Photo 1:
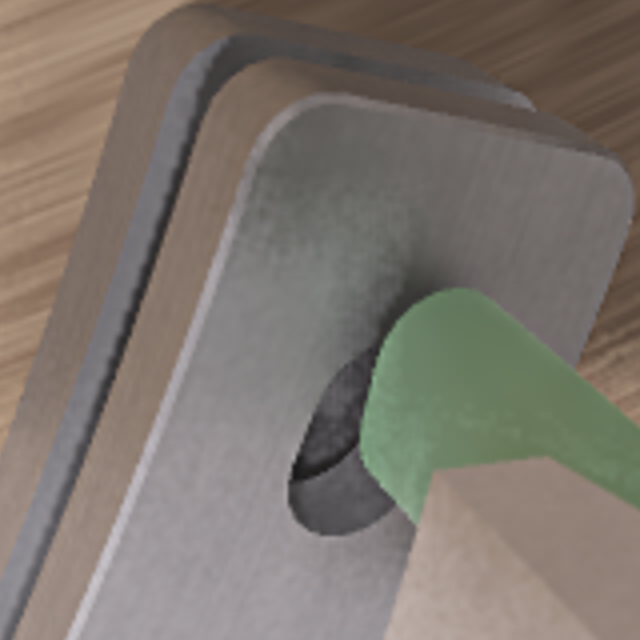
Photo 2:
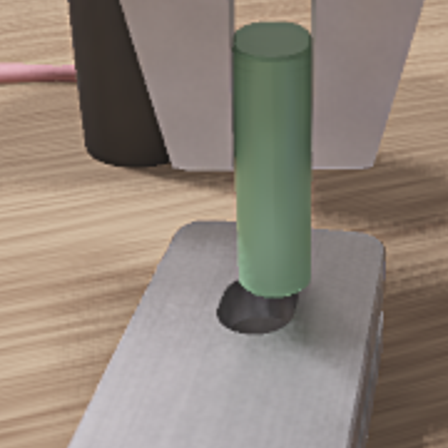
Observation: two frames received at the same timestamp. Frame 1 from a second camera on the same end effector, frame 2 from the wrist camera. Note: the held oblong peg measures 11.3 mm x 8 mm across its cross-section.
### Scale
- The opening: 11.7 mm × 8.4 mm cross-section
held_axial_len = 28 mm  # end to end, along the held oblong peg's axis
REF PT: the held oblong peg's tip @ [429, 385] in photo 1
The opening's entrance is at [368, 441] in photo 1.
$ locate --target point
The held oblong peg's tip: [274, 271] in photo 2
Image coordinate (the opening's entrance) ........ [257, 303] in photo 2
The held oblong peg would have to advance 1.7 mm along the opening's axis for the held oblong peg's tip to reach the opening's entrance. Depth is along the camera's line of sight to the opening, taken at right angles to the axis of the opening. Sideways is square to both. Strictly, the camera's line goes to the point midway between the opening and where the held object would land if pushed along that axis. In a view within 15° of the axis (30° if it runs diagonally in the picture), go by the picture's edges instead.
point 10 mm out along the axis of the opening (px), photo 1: [458, 541]
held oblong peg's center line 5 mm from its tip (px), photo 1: [476, 432]
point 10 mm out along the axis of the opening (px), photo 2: [256, 225]
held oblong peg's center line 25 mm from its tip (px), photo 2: [272, 63]
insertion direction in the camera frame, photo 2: [-0.02, 0.88, 0.47]
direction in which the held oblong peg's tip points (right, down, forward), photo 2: [-0.02, 0.88, 0.47]
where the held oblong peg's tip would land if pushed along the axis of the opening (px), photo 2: [275, 284]
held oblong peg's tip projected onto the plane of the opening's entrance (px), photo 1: [414, 371]
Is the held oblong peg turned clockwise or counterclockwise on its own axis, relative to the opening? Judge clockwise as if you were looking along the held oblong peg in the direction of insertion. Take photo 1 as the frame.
counterclockwise
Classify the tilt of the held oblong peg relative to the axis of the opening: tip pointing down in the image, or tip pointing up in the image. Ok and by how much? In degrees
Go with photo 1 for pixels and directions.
0 degrees
